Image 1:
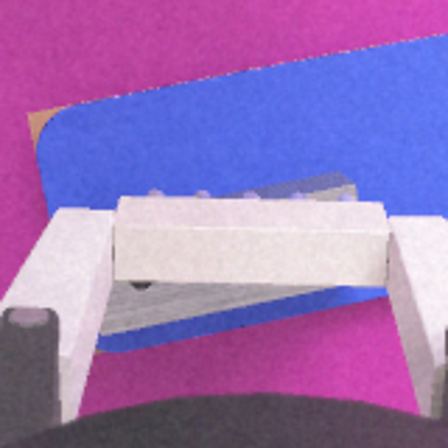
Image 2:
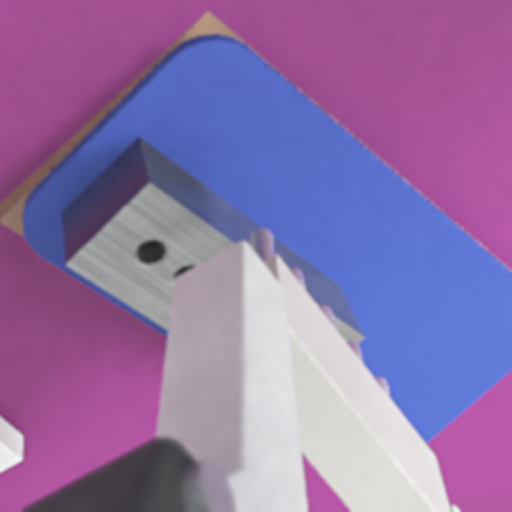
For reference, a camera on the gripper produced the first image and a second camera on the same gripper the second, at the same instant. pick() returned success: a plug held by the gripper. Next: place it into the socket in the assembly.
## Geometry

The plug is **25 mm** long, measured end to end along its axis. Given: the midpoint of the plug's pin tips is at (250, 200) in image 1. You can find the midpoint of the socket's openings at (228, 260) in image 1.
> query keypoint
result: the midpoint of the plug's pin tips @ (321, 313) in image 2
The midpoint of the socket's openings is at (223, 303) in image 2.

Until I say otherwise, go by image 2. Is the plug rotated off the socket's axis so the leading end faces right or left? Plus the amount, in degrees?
Right, 9.9°

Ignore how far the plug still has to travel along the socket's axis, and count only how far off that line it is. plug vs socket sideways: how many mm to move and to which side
13 mm, left

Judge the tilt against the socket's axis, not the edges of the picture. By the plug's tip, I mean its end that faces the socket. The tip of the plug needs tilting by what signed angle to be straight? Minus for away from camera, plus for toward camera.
+5.9°

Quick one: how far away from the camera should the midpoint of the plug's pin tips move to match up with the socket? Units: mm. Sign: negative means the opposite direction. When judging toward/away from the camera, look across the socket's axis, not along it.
2

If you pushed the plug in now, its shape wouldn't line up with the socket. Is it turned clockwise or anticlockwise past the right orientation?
It's turned clockwise past it.
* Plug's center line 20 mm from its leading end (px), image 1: (250, 244)
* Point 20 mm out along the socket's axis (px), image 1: (245, 291)
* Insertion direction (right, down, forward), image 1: [-0.09, -0.25, 0.96]
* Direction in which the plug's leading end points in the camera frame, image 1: [0.05, -0.38, 0.92]
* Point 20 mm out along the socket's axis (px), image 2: (253, 402)
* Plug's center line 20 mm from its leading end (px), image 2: (338, 419)
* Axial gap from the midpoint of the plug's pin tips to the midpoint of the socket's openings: 11 mm
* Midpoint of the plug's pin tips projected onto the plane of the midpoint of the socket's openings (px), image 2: (299, 264)
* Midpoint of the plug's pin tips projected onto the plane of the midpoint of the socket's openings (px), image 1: (240, 187)

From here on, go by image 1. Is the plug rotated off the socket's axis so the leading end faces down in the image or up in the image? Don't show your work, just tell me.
Up

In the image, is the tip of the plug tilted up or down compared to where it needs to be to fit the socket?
up

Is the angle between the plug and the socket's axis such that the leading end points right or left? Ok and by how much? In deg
Right, 8.5°

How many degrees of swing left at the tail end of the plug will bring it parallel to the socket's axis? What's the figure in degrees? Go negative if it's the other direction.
-8.5
